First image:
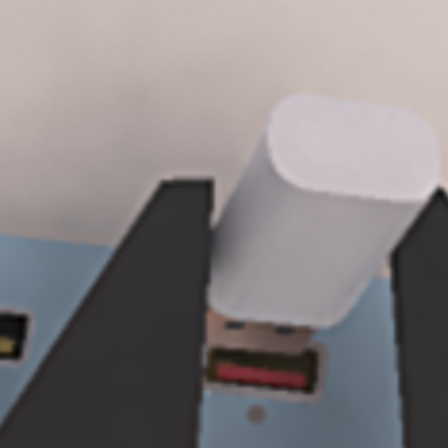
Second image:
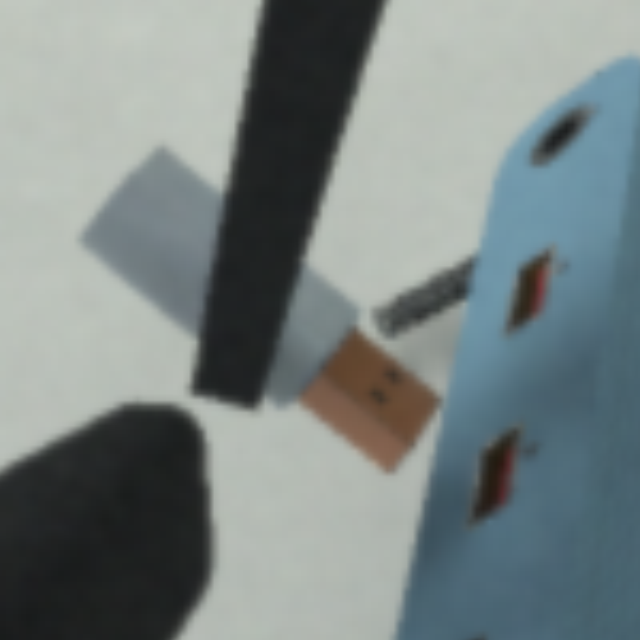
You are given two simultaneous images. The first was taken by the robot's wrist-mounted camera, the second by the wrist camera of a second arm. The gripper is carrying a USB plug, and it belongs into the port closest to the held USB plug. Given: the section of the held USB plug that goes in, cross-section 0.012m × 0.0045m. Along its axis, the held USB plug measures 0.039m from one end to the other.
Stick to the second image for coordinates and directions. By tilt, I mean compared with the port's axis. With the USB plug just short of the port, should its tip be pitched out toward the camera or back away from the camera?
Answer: Back away from the camera
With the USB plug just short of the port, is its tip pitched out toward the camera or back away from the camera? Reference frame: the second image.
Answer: Out toward the camera
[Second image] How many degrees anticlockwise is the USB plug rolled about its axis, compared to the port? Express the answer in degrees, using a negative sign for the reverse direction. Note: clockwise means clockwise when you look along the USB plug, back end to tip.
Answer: 6
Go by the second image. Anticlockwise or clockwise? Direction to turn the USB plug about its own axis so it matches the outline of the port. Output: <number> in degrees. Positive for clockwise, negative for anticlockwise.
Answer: 6
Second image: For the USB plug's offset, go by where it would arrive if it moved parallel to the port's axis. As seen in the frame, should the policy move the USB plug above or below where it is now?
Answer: Above
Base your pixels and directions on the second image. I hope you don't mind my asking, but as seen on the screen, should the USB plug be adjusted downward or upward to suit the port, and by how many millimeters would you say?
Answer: Upward, 2 mm
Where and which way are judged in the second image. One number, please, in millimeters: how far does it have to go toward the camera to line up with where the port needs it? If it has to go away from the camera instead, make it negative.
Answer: -1 mm
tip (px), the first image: (245, 330)
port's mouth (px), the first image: (262, 366)
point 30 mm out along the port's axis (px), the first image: (262, 298)
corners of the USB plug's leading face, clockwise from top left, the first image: (190, 304), (300, 315), (301, 355), (189, 344)
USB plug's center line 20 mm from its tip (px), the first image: (297, 244)
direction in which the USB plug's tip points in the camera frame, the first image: [-0.28, 0.60, 0.75]
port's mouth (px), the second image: (495, 475)
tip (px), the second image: (417, 436)
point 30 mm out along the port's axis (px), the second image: (287, 287)
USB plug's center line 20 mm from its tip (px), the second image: (262, 311)
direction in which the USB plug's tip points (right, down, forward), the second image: [0.76, 0.64, 0.14]
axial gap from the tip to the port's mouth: 10 mm
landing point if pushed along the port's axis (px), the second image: (482, 494)
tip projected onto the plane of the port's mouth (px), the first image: (246, 349)
